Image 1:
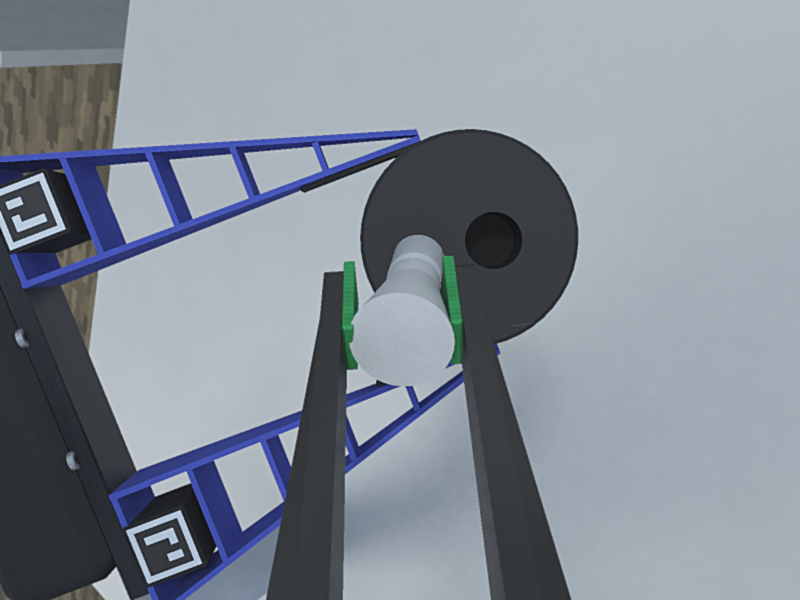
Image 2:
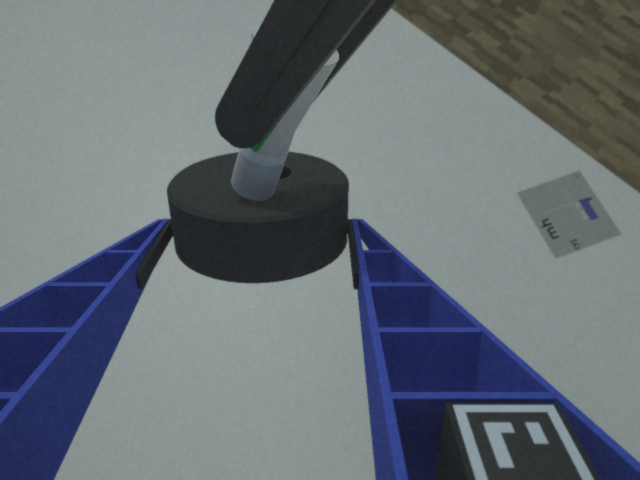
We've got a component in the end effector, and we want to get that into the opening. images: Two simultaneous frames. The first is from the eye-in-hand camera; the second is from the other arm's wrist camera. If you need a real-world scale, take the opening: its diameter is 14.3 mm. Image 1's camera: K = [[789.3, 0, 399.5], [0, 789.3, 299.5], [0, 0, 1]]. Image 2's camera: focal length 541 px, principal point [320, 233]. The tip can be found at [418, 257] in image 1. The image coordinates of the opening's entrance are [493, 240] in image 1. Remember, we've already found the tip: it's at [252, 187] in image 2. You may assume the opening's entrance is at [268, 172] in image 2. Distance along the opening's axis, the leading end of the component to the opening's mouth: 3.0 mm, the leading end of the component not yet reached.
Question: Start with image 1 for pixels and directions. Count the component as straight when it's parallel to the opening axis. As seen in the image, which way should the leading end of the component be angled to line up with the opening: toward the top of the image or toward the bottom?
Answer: bottom

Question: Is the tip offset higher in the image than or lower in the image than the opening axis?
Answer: lower

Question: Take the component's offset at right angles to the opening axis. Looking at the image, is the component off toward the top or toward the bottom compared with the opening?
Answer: It's off toward the bottom of the image.
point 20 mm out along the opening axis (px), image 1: [501, 240]
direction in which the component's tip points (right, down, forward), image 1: [0.10, -0.43, 0.90]
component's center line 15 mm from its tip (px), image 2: [266, 142]
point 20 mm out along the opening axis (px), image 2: [265, 108]
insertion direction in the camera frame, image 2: [0.00, 0.88, 0.47]
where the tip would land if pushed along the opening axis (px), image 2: [253, 196]
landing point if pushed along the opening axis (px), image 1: [418, 257]
